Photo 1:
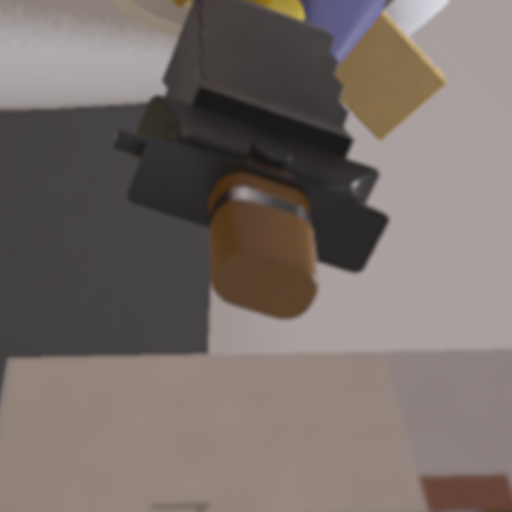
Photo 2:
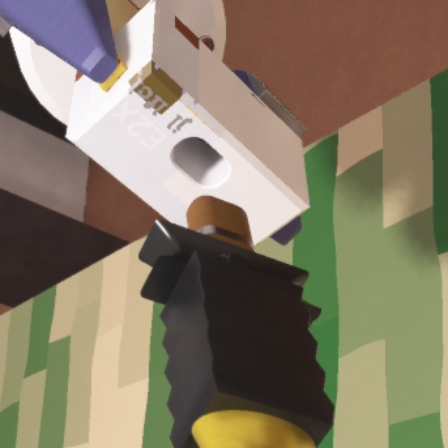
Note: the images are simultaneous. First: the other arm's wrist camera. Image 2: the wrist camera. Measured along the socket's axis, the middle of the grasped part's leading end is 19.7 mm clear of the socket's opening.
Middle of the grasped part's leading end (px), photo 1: (265, 287)
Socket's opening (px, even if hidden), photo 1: (277, 424)
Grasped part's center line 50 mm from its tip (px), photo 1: (248, 68)
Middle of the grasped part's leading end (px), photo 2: (216, 215)
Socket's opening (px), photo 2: (201, 163)
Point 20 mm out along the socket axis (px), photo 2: (201, 229)
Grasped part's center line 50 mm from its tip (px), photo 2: (249, 410)
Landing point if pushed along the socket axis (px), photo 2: (215, 151)
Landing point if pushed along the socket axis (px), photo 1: (279, 387)

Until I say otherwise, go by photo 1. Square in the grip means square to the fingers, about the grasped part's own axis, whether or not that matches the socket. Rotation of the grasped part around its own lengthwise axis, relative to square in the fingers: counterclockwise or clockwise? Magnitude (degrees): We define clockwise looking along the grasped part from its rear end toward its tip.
Clockwise, 25°

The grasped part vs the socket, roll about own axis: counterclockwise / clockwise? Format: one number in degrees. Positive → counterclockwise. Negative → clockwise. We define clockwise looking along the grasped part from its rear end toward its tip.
21

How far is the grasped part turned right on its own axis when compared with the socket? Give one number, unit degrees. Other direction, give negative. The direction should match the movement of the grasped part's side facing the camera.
21

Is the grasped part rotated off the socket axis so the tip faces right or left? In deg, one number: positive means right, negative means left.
-2

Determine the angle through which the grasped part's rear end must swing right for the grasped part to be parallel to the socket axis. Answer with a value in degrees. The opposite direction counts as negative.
-2

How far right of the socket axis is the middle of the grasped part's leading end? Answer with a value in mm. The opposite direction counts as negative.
0.6

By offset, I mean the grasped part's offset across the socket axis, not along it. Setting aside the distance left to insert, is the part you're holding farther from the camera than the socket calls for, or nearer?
Nearer

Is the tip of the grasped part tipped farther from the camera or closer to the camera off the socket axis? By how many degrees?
Farther, 7°

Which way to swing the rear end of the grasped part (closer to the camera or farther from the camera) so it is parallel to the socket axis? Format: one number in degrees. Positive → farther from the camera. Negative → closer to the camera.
7
